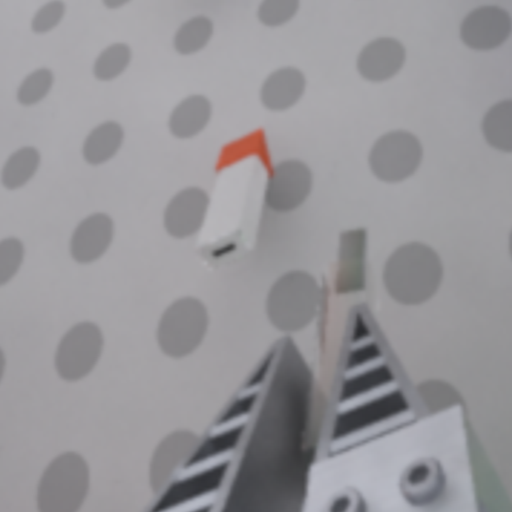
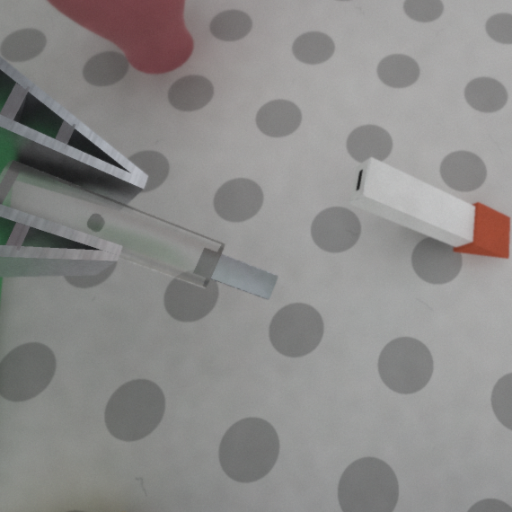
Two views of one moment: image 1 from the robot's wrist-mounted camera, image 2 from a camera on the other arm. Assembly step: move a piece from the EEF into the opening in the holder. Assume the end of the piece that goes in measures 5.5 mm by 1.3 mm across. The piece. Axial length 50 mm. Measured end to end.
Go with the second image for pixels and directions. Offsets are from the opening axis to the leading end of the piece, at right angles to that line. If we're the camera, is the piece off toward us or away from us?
toward us

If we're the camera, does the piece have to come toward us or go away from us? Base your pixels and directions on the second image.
away from us

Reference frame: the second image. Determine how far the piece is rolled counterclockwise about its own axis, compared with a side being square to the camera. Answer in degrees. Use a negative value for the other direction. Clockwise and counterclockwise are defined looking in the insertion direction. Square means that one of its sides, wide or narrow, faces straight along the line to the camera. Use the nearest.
+3

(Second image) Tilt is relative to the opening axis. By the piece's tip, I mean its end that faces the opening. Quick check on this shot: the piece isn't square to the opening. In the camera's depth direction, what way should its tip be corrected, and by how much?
Away from the camera, 7°

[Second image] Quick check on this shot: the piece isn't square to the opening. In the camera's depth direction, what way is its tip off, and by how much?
Toward the camera, 7°

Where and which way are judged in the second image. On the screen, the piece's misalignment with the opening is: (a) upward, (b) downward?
(b) downward

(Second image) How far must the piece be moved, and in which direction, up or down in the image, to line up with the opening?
30.3 mm up

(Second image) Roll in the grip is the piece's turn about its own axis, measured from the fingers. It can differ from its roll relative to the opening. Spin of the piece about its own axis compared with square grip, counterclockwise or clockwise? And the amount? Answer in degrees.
Clockwise, 12°

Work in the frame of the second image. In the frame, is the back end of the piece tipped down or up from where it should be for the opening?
up

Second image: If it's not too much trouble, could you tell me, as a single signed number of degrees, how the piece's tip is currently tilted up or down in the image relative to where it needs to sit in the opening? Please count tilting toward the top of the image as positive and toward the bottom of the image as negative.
-4°
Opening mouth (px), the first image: (224, 250)
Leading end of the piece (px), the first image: (353, 232)
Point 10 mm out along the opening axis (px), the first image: (217, 277)
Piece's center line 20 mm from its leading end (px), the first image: (348, 306)
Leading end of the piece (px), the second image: (273, 287)
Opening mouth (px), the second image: (359, 180)
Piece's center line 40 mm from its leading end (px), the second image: (65, 210)
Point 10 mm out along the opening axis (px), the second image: (325, 164)
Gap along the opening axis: 15.8 mm
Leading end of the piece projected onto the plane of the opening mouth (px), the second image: (337, 305)
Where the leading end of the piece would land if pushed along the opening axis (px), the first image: (352, 192)

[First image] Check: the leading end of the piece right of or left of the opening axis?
Right
